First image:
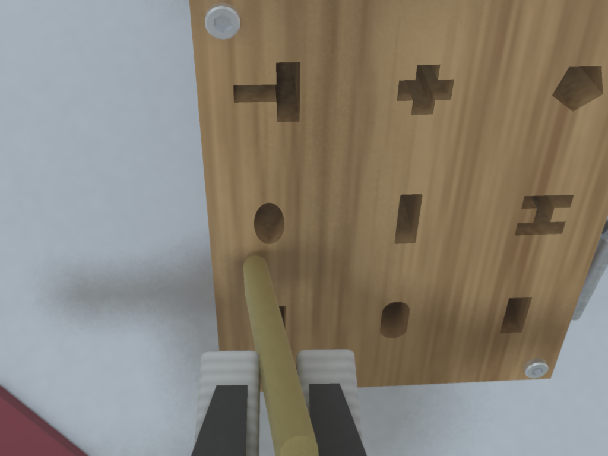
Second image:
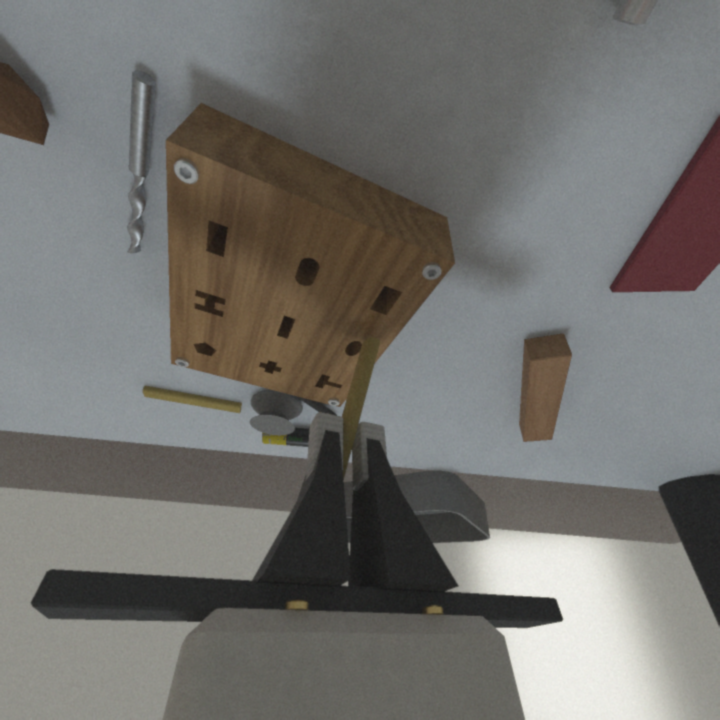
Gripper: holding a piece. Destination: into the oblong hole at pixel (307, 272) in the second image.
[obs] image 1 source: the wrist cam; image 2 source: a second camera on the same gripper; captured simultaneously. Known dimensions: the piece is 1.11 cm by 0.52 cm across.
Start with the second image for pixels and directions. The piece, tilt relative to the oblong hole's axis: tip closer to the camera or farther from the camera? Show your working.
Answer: If it were straight, the piece would be seen about 50° from end-on
It's seen about 66° from end-on
Its rear end leans 66 - 50 = 16° farther from the camera, so its tip points closer to the camera
Final answer: closer
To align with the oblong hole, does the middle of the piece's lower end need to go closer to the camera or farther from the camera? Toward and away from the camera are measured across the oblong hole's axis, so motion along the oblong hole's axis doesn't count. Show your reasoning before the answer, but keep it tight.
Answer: The second image: tip at (371, 342), oblong hole at (307, 272)
The first image: tip at (255, 279), oblong hole at (394, 320)
Let g be the gap along the axis, d the offset away from the second image's camera, and s the offset to the right in the second image
s ≈ 26.7 mm
In the second image it looks 20.0 mm out along the axis: 0.65 g + 0.75 d - 0.13 s = 20.0
In the first image it looks -15.1 mm out along the axis: 0.73 g - 0.68 d + 0.02 s = -15.1
Solving: g = 4.3 mm, d = 27.6 mm
Final answer: closer
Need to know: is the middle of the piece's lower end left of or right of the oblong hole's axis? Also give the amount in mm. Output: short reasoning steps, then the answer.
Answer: Tip at (371, 342), oblong hole at (307, 272)
Gap along the axis ≈ 4.2 mm
Pushed straight in, it lands at (371, 334)
Its miss has a component of 71.1 px right
Scale that way ≈ 2.66 px/mm
Offset = 71.1 / 2.66 = 26.7 mm
Final answer: right, 26.7 mm
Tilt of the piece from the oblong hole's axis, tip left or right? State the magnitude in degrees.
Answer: right, 10°
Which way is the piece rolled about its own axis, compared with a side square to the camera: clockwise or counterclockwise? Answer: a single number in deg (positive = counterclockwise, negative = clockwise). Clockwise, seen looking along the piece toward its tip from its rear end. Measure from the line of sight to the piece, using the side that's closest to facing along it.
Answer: -16
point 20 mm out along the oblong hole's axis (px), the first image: (409, 385)
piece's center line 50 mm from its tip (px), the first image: (285, 409)
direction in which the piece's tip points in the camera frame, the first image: [-0.15, -0.34, 0.93]
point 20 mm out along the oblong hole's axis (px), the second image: (297, 314)
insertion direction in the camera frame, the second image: [0.06, -0.80, 0.60]
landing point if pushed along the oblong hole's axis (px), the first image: (255, 266)
